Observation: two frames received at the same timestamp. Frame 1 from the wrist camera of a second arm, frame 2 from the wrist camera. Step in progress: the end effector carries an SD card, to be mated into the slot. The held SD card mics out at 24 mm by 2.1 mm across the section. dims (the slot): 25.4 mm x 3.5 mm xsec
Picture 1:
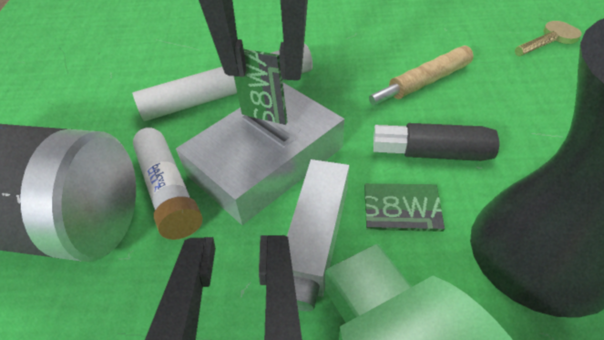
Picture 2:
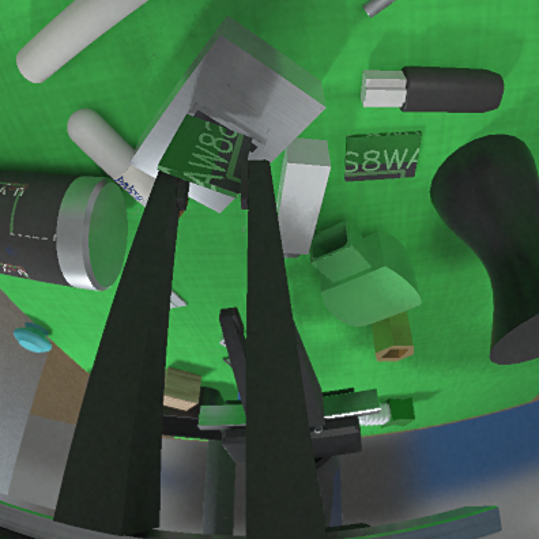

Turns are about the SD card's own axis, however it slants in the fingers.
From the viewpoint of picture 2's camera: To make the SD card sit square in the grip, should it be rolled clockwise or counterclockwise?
counterclockwise

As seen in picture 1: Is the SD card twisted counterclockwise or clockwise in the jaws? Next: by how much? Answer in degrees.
clockwise, 22°

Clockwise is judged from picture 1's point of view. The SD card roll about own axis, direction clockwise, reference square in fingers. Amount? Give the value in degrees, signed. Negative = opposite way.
22

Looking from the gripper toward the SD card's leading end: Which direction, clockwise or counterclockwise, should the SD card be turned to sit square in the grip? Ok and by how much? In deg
counterclockwise, 22°
